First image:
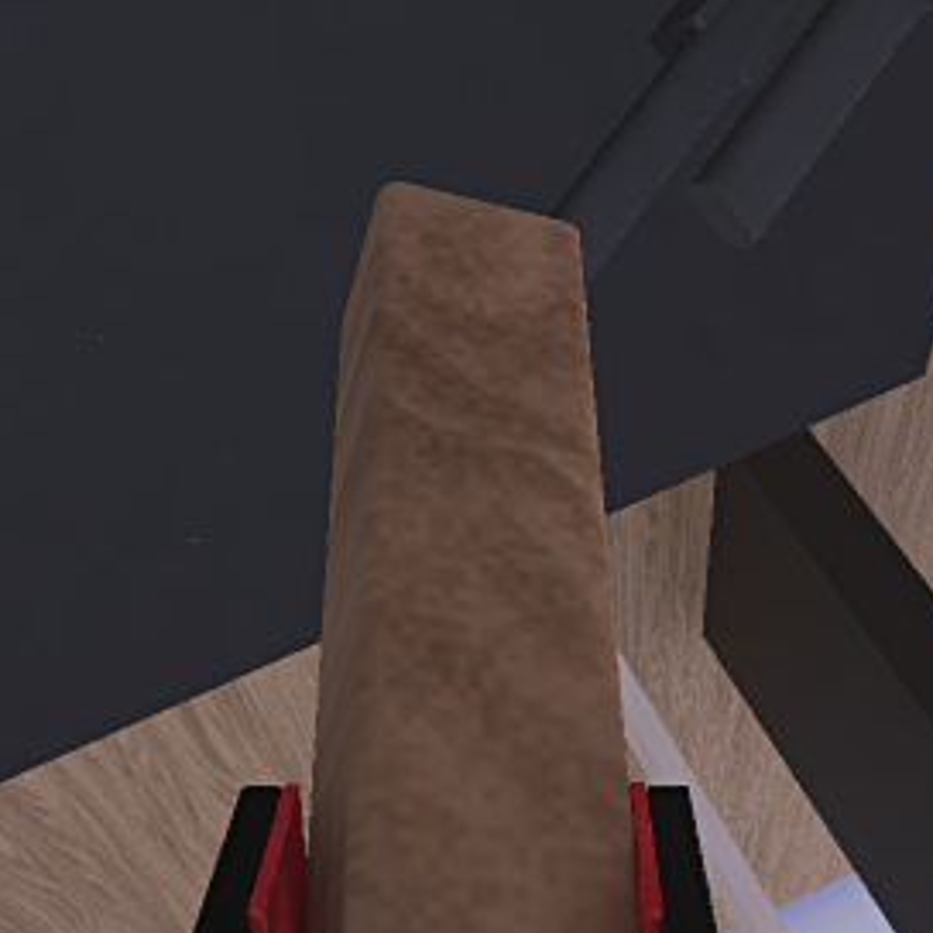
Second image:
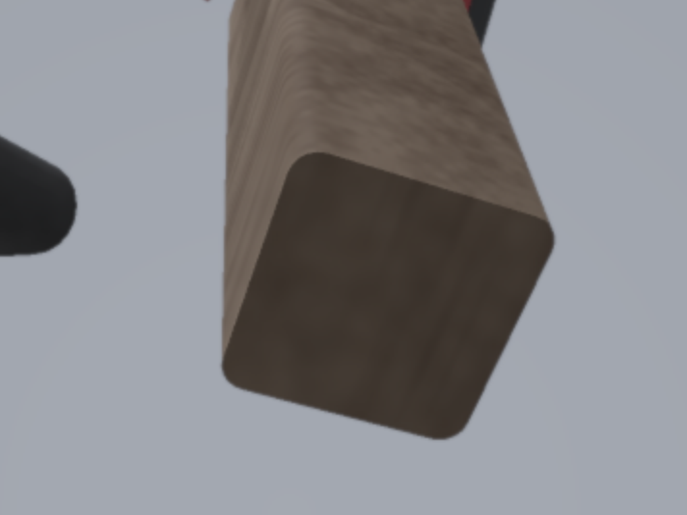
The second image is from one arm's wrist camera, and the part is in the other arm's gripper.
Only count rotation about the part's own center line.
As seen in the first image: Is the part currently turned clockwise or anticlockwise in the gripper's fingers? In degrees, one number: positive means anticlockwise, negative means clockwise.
-18
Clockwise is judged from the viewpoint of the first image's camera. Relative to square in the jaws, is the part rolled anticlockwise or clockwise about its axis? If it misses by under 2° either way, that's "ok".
Clockwise
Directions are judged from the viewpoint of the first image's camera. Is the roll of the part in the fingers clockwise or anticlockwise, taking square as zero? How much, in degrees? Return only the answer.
Clockwise, 18°
